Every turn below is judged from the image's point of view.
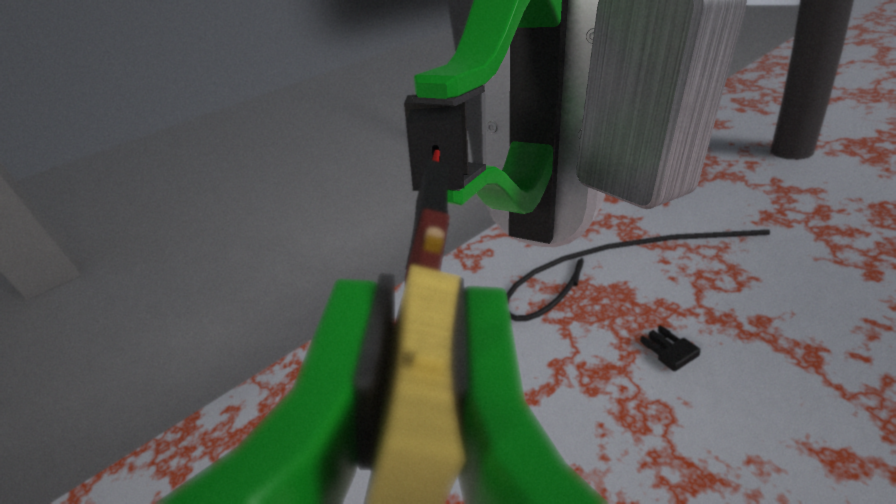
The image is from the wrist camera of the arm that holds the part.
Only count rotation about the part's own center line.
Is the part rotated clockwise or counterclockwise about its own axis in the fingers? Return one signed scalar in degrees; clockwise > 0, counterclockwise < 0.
12

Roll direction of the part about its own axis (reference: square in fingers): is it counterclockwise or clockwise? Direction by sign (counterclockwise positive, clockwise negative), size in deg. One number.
-12
